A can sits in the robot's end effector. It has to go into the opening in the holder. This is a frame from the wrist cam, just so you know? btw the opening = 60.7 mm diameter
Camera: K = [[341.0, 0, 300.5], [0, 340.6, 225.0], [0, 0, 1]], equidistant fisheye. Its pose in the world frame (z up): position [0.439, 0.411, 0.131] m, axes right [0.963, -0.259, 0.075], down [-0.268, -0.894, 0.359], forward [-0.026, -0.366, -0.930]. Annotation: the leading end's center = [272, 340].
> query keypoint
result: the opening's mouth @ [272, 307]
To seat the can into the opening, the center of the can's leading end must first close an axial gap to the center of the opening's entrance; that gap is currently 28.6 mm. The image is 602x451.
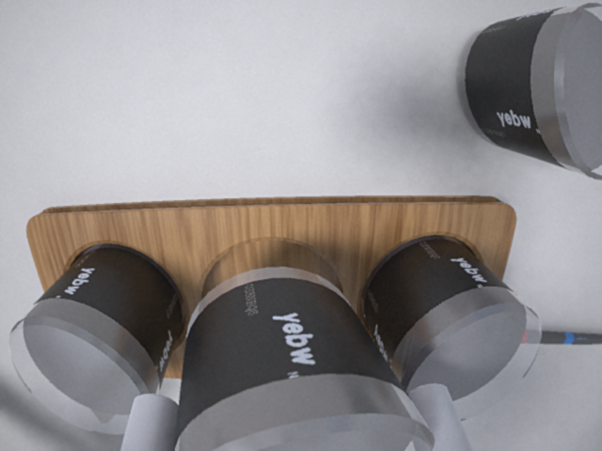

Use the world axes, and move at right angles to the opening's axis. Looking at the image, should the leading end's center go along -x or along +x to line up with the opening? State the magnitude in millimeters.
-x, 2 mm

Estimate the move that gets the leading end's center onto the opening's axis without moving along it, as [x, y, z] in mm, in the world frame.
[-1.7, -5.8, 0.0]

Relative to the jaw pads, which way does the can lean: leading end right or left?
Left

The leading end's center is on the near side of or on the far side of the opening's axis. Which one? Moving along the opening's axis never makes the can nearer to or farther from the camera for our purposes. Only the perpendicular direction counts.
Near side

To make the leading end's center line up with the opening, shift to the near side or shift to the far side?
Far side

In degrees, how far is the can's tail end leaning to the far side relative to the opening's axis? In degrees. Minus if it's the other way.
-3

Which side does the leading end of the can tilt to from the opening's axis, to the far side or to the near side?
Far side
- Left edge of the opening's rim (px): [201, 305]
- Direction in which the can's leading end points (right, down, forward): [-0.20, -0.31, 0.93]
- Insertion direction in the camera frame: [-0.07, -0.36, 0.93]
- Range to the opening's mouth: 14.4 cm
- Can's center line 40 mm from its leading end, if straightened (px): [274, 438]
